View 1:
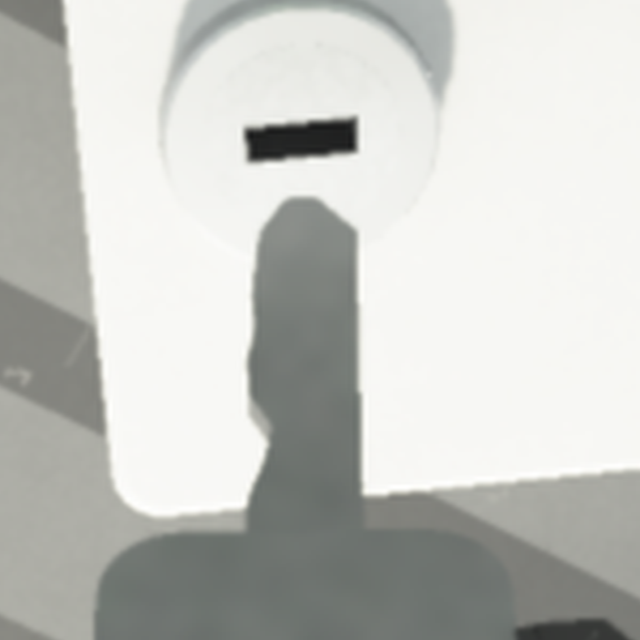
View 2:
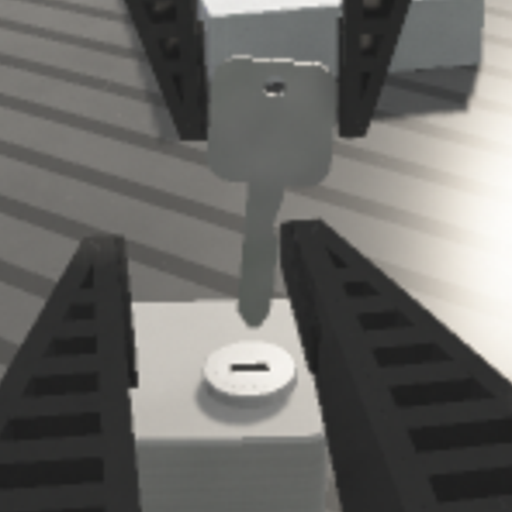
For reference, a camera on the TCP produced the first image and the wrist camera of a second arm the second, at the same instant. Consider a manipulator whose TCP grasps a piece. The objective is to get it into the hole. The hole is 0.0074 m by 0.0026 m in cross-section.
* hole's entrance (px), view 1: (301, 140)
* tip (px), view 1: (301, 209)
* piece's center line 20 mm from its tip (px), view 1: (303, 444)
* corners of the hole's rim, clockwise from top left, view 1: (243, 126), (357, 115), (359, 153), (245, 164)
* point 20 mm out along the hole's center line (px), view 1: (336, 274)
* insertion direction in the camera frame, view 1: [-0.08, -0.56, 0.82]
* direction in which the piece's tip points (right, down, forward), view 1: [0.01, -0.79, 0.61]
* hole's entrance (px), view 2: (249, 367)
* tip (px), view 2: (253, 326)
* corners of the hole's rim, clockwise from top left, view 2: (230, 364), (268, 363), (269, 371), (230, 372)
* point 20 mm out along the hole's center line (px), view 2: (247, 281)
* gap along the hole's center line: 9 mm
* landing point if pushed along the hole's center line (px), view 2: (254, 365)
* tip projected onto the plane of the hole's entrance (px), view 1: (286, 149)
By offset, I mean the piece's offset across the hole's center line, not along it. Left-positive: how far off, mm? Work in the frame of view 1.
1 mm
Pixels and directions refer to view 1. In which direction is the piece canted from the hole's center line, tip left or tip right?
right
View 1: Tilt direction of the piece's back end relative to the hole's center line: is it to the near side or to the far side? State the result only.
far side
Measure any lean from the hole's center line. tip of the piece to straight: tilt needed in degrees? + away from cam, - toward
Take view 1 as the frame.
+16.0°
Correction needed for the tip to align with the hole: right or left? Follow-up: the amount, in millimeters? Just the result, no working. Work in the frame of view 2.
1 mm left
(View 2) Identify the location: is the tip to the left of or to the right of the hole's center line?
right
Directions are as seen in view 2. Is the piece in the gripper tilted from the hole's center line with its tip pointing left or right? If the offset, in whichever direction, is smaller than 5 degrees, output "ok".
left
